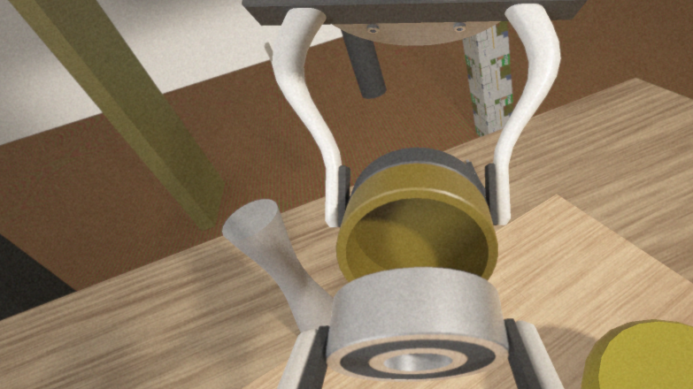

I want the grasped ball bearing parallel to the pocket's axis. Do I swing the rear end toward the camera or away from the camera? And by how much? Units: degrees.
20 deg toward

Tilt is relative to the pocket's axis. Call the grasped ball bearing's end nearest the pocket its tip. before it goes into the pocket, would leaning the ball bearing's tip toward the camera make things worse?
yes

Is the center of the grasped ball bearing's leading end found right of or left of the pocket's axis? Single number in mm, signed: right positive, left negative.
0.0

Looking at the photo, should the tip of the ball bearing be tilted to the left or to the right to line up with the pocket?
To the right.

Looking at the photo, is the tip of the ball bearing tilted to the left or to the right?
To the left.

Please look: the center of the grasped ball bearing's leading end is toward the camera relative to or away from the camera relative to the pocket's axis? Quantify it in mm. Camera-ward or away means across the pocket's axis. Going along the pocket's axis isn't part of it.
0.0 mm

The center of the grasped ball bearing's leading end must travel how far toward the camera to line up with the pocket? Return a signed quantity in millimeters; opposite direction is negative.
0.0
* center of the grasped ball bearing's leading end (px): (416, 304)
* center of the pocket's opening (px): (417, 257)
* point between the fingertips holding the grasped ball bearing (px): (417, 333)
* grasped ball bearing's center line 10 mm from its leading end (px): (417, 352)
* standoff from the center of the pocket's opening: 15.3 mm
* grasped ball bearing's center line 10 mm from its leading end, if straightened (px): (415, 345)
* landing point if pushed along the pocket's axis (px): (417, 257)
